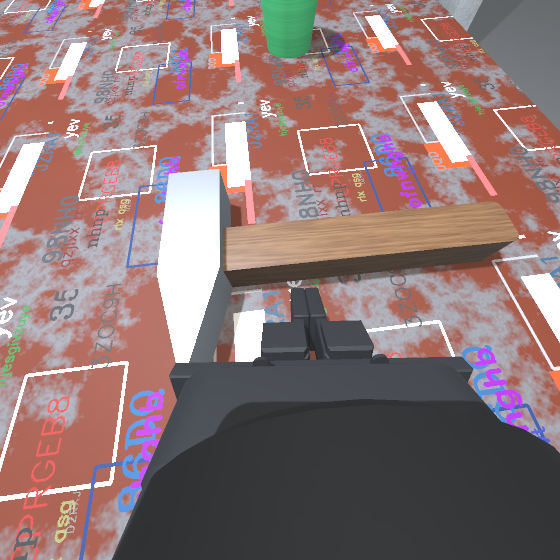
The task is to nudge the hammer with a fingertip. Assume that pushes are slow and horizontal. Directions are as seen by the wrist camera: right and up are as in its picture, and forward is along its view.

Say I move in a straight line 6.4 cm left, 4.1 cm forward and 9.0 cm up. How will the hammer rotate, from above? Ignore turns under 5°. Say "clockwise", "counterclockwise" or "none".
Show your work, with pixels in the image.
The push goes from (304, 303) to (202, 164).
In the image, it goes mostly up.
The center of mass is at (213, 251). Projected to the push's height, it's at (208, 242).
The push's line passes right of the center of mass.
Pushing up, right of the center of mass, turns it counterclockwise.
Answer: counterclockwise

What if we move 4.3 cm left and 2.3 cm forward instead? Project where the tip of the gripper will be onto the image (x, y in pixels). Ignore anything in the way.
(228, 300)

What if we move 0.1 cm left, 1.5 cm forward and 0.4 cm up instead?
(299, 294)
